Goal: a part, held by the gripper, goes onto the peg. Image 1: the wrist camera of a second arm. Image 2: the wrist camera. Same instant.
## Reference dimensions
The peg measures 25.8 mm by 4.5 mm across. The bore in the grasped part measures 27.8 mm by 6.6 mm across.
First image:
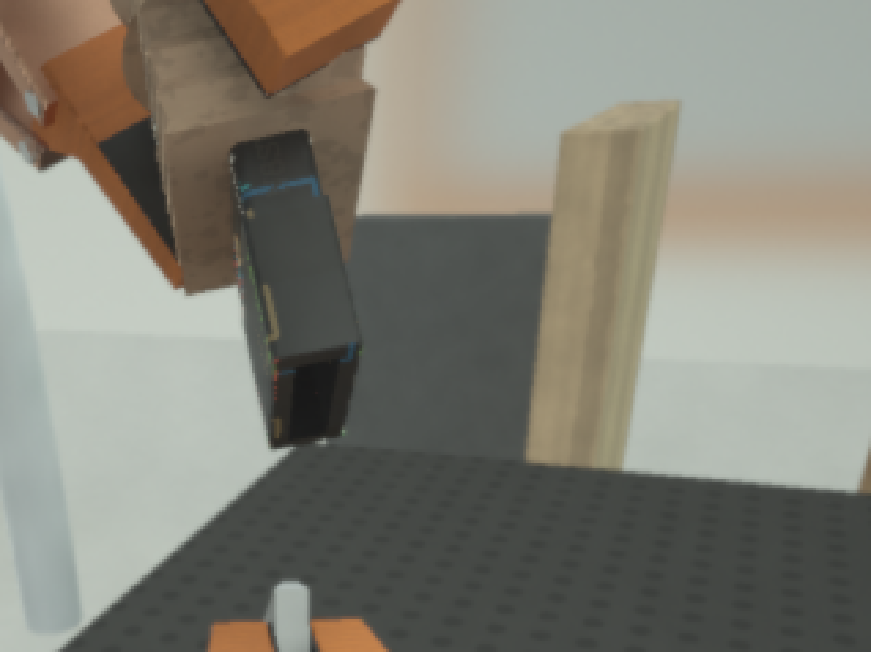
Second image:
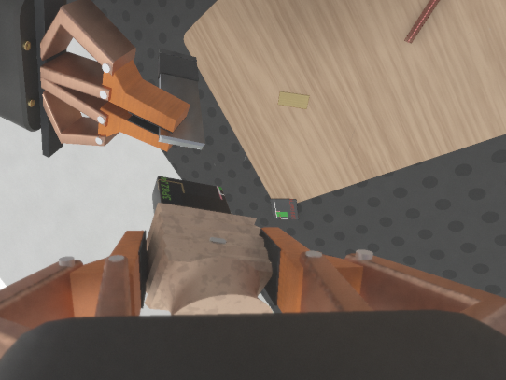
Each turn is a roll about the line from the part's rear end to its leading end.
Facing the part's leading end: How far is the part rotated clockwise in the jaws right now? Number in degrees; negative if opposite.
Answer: -17
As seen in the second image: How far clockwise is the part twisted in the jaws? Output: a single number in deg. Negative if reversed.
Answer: 17
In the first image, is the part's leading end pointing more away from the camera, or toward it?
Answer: Toward
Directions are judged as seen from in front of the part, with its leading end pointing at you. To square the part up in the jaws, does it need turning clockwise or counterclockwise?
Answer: Clockwise
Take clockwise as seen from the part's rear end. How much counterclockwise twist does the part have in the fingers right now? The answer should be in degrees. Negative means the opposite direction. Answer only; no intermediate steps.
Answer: -17
